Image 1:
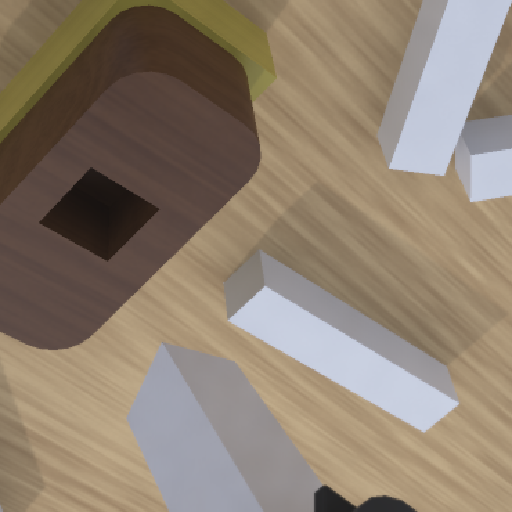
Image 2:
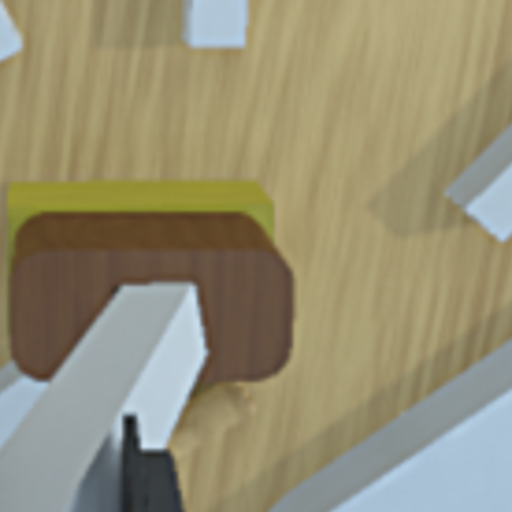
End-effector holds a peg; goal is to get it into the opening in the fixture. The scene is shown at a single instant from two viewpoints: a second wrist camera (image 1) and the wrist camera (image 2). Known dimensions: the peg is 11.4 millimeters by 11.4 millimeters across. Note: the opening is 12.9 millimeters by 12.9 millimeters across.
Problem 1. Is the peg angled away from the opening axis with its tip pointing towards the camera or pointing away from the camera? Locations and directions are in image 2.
away

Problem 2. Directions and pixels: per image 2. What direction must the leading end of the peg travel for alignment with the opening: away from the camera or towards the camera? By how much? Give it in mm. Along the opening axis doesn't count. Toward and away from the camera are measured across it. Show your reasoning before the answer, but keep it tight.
Image 2: tip at (164, 319), opening at (146, 320)
Image 1: tip at (181, 389), opening at (99, 215)
Let g be the gap along the axis, d the offset away from image 2's camera, and s the offset to the right in image 2
s ≈ 2.9 mm
In image 2 it looks 0.5 mm out along the axis: 0.46 g + 0.89 d - 0.02 s = 0.5
In image 1 it looks 23.2 mm out along the axis: 0.61 g - 0.27 d + 0.74 s = 23.2
Solving: g = 28.3 mm, d = -14.0 mm
=> 14.0 mm away

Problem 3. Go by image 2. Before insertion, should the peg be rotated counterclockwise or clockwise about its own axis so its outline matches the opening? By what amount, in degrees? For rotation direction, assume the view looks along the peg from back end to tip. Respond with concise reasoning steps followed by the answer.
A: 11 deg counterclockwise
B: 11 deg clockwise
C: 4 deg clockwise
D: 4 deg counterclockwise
Across its tip, its midline runs from (129, 320) to (199, 318)
Matched to the opening, that would run from (128, 313) to (200, 325)
So it's rolled about 11° counterclockwise
=> B

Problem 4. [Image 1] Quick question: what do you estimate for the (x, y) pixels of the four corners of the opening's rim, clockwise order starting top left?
(91, 167), (159, 208), (107, 261), (38, 222)

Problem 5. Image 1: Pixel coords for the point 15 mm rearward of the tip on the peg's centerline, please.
(216, 449)

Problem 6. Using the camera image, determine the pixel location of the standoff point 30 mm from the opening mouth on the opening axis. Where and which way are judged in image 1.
(92, 359)

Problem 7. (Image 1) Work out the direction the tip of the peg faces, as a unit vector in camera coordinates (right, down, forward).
[-0.42, -0.24, 0.88]

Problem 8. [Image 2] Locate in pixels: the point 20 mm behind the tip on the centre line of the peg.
(127, 381)

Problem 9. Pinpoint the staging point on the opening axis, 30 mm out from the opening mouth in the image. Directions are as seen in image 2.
(168, 409)

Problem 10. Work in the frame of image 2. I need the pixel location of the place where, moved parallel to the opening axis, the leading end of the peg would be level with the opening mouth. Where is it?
(144, 249)

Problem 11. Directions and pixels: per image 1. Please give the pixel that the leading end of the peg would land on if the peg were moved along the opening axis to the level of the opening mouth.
(174, 254)

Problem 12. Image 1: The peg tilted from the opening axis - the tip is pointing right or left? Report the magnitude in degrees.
14 deg left

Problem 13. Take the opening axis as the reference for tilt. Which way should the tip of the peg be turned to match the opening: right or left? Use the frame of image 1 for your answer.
Right

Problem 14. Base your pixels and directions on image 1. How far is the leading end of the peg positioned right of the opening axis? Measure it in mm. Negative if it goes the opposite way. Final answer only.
11.5

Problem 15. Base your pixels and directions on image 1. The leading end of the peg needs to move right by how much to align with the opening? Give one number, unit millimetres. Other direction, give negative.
-11.5
